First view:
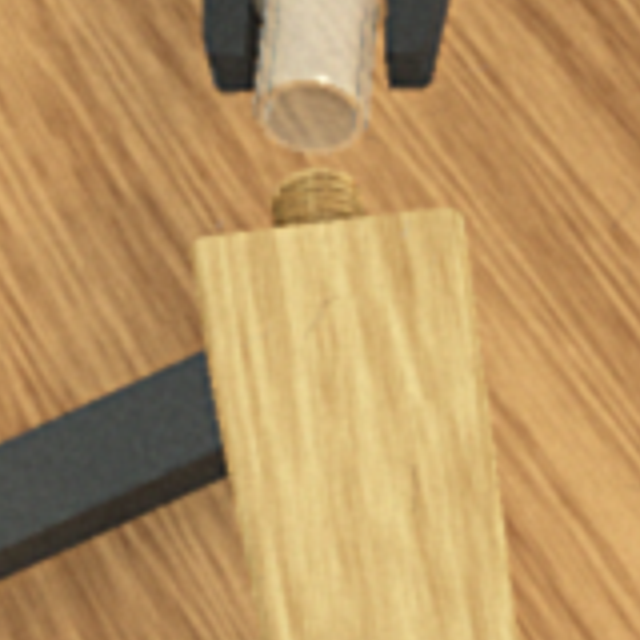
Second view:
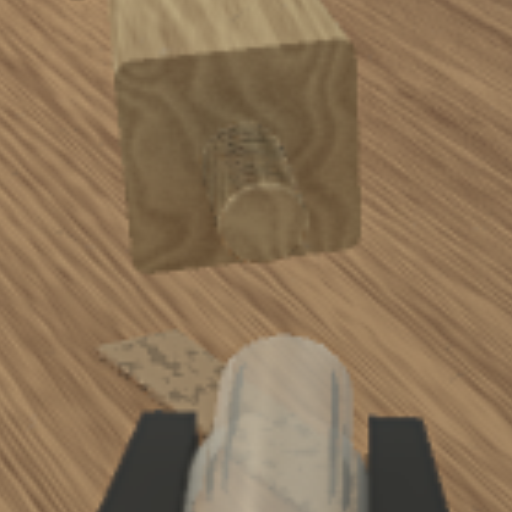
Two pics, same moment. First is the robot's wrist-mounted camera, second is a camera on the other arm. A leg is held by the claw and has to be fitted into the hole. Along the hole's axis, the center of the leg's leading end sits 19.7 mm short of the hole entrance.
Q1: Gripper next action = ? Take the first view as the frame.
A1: Tilt the leg's back end 11° left and 6° away from the camera, pivoting on its tip. Move the leg 1 mm left and 10 mm away from the camera. Then guide it straight in.
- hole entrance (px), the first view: [311, 117]
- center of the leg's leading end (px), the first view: [315, 199]
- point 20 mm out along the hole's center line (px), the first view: [297, 256]
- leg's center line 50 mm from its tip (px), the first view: [378, 585]
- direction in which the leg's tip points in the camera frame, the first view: [-0.15, -0.84, 0.53]
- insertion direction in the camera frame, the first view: [0.05, -0.88, 0.47]
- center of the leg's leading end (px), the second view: [264, 225]
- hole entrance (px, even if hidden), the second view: [285, 392]
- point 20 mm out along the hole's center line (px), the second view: [292, 301]
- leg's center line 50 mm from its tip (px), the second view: [204, 45]
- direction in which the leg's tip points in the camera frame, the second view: [0.16, 0.50, -0.85]
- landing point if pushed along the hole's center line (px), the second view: [254, 309]
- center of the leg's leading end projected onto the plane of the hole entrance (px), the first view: [328, 60]
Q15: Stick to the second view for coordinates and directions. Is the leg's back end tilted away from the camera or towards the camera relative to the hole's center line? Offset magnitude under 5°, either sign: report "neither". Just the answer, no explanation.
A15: neither
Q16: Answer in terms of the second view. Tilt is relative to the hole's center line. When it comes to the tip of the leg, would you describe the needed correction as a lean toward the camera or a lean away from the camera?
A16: Toward
